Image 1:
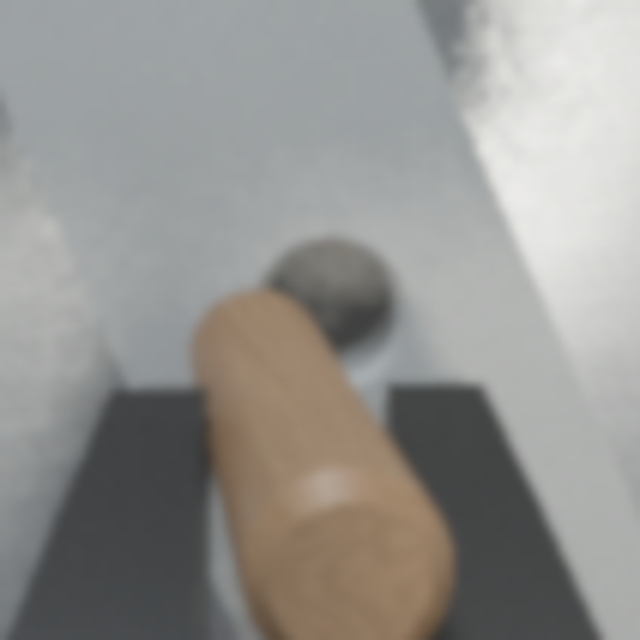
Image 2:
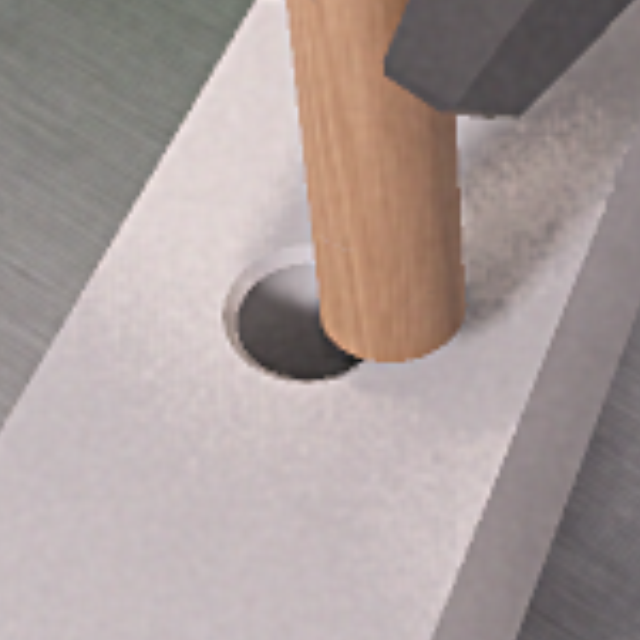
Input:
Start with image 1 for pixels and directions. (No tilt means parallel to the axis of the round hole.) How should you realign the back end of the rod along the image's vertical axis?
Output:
Tilt it up
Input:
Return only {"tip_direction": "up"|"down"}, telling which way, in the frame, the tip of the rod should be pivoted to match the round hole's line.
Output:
{"tip_direction": "down"}
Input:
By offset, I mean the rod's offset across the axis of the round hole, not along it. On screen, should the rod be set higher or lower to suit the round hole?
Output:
higher
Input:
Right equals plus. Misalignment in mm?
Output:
-6.8 mm
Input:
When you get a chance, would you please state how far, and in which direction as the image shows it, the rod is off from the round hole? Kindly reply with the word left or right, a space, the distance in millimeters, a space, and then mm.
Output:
left 6.8 mm
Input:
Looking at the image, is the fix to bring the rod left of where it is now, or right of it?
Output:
The fix is to bring it right.
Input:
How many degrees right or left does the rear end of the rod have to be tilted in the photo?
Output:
6° left.
